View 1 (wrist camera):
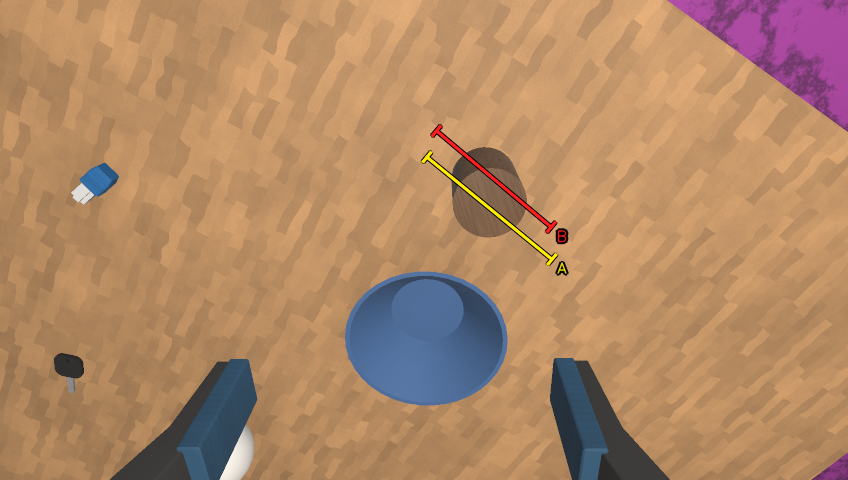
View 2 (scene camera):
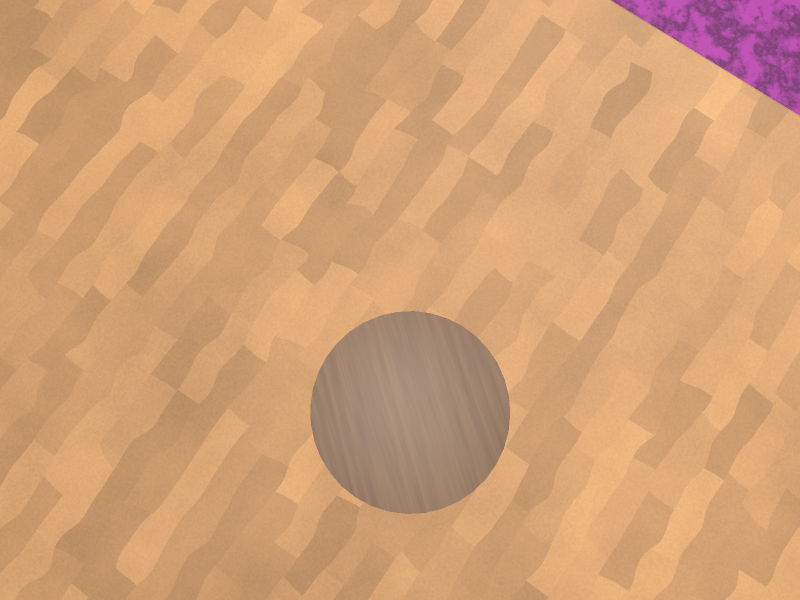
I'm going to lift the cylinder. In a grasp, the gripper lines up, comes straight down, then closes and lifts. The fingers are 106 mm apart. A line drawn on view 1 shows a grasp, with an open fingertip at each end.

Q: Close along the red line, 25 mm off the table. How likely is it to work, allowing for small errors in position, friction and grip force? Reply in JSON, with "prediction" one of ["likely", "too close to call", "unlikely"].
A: {"prediction": "likely"}
